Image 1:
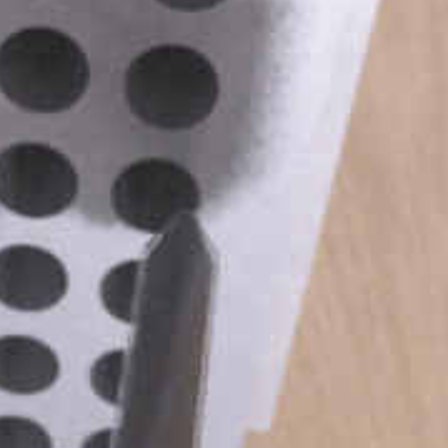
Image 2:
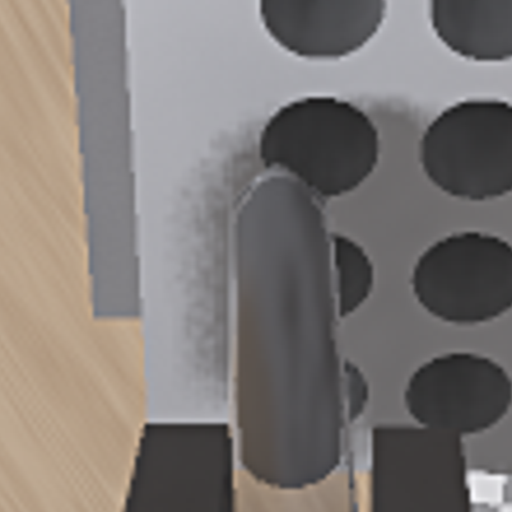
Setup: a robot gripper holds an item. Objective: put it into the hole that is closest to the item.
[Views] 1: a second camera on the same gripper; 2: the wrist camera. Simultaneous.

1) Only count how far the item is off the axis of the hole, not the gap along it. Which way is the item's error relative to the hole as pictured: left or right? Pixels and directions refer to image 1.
Right
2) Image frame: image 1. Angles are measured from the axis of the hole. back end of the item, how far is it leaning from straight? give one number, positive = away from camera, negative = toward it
+3.5°
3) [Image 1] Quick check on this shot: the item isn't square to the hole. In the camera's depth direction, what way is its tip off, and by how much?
Toward the camera, 3.5°
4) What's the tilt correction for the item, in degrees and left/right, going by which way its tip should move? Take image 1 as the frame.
2.6° left
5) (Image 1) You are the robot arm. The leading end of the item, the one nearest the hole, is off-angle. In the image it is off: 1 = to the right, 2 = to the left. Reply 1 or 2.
1
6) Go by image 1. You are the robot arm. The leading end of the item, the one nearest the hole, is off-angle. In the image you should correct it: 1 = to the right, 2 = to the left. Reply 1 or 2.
2
